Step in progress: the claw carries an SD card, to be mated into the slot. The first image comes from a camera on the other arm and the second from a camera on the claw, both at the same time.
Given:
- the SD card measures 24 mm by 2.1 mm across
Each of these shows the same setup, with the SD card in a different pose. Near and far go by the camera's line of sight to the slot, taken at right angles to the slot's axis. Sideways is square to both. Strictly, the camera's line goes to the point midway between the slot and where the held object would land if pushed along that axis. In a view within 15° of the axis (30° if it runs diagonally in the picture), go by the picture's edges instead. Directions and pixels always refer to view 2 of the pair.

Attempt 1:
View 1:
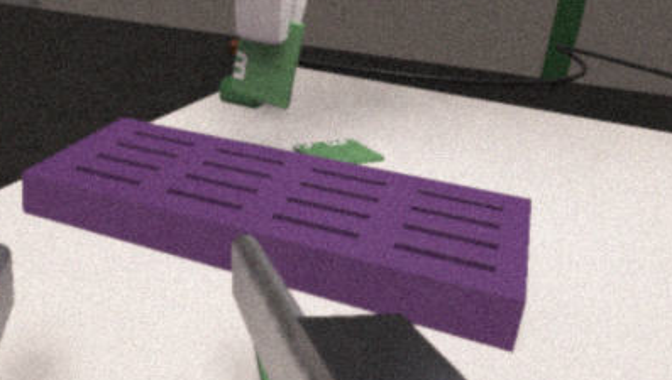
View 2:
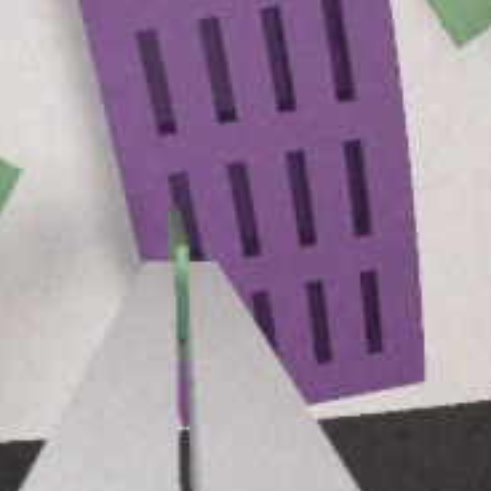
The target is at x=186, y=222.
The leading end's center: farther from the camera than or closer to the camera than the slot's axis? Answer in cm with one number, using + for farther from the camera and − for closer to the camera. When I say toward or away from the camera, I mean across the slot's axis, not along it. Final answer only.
0.05
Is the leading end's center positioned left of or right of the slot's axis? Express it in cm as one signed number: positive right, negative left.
-0.34
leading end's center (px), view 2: x=174, y=258
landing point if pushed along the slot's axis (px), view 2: x=173, y=224
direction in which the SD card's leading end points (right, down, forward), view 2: [-0.04, -0.33, 0.94]

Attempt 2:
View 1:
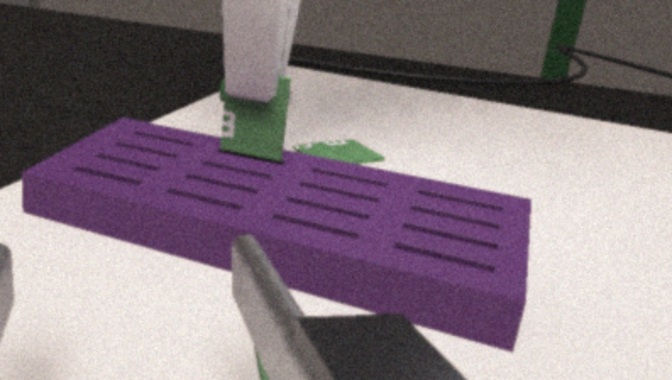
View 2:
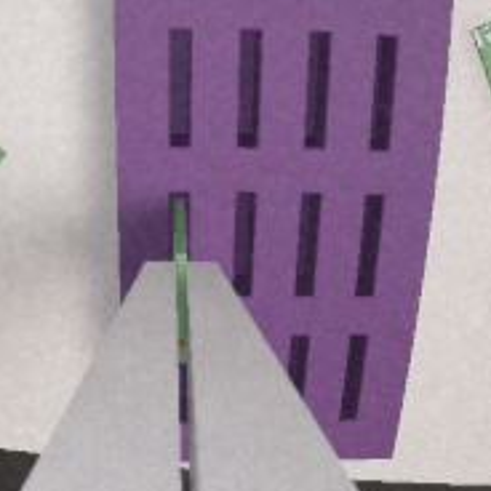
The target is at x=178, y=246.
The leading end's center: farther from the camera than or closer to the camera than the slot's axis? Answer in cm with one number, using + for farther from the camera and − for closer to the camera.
0.00
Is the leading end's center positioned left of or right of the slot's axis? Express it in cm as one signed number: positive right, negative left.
0.00
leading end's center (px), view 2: x=179, y=247
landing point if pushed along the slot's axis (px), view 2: x=178, y=246
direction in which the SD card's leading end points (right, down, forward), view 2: [0.00, -0.43, 0.90]

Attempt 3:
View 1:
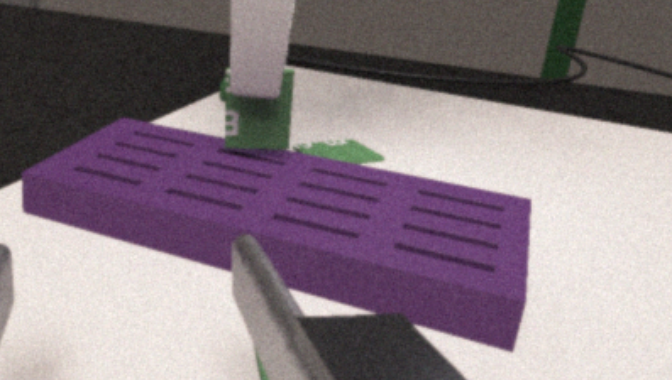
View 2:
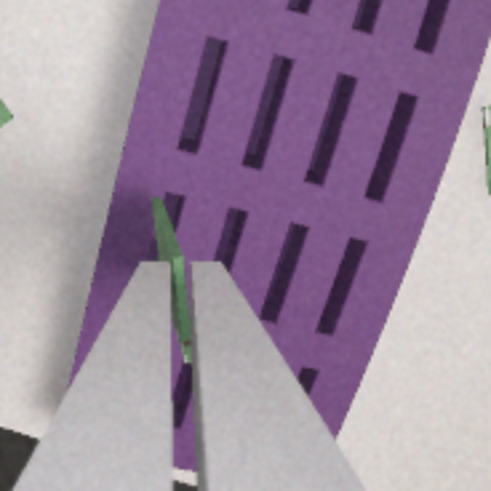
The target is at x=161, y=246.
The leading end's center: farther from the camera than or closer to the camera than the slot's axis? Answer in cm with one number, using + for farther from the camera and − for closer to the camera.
-0.20
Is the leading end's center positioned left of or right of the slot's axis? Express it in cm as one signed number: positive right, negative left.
0.00
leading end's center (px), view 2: x=161, y=244
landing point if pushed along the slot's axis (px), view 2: x=161, y=238
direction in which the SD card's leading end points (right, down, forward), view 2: [-0.14, -0.46, 0.88]

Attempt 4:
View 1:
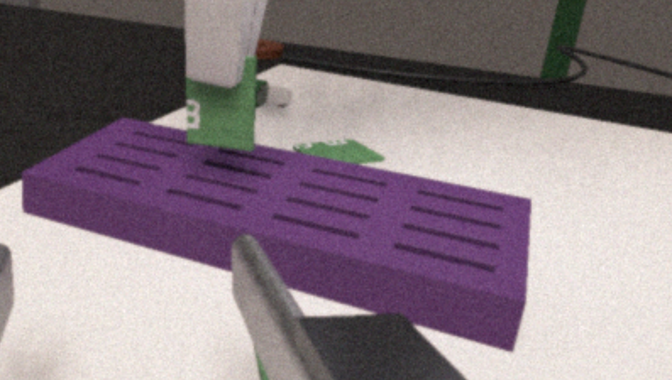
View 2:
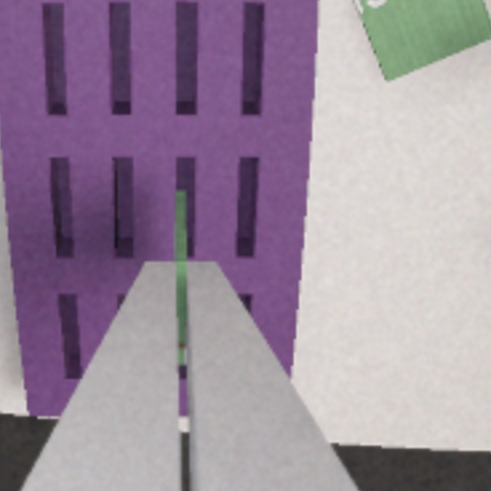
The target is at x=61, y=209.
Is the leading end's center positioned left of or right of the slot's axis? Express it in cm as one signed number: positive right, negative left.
2.87
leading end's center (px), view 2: x=179, y=237
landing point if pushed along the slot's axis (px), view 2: x=179, y=216
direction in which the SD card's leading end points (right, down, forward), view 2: [0.01, -0.53, 0.85]

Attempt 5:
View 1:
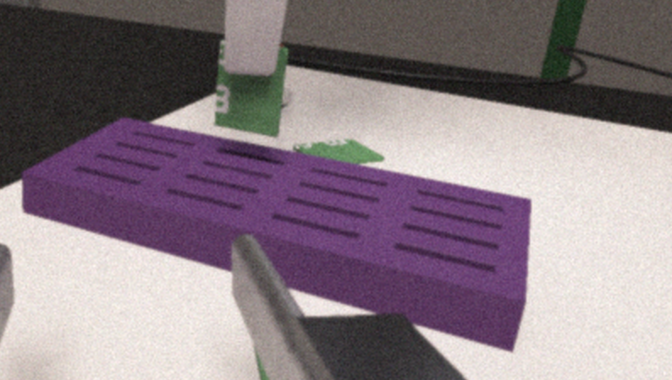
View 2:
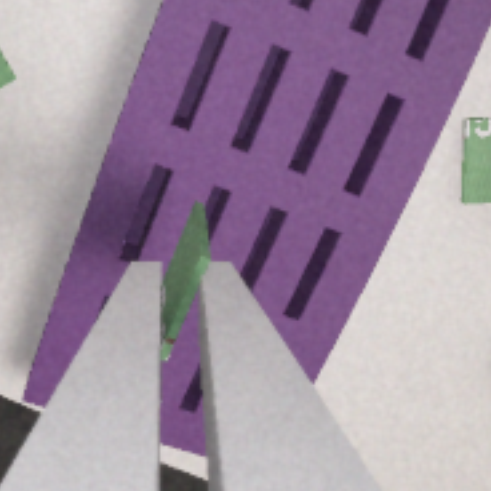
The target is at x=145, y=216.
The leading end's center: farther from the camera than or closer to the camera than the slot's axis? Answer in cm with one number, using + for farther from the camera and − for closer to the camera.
0.28
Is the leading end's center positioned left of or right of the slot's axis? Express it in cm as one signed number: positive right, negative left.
0.86
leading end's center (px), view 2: x=180, y=247
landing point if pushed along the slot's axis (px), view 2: x=179, y=227
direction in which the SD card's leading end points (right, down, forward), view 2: [0.00, -0.43, 0.90]

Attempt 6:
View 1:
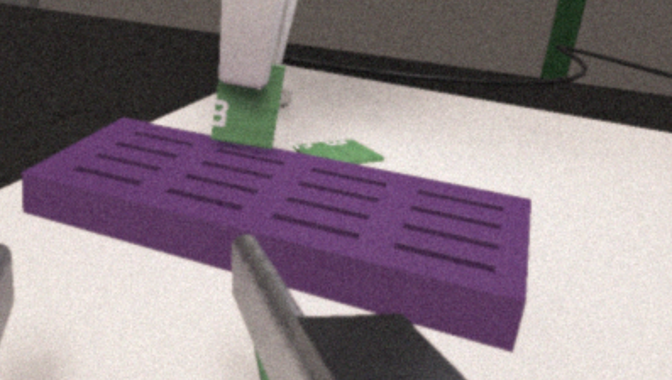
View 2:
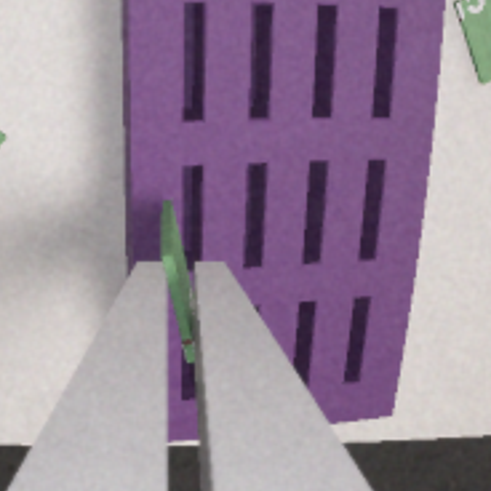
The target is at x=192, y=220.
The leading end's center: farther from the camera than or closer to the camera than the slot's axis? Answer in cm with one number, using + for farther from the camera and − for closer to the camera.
0.33
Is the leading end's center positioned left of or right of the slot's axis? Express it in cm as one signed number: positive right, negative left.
-0.57
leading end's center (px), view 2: x=178, y=247
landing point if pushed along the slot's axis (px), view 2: x=176, y=243
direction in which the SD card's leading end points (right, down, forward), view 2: [0.00, -0.43, 0.90]
